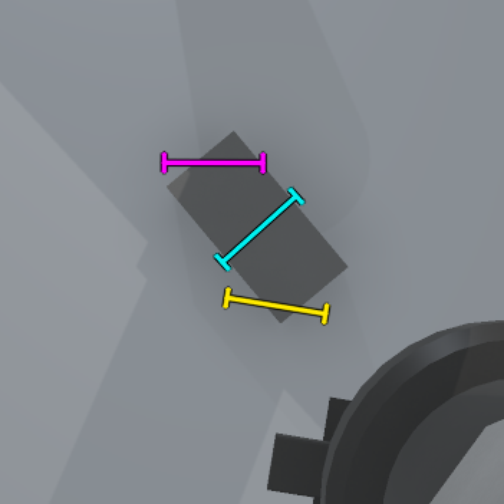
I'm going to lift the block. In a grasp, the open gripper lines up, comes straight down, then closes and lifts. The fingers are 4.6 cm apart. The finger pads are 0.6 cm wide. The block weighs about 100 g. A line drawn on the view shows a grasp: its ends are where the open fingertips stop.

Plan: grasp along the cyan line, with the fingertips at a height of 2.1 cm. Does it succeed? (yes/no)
yes
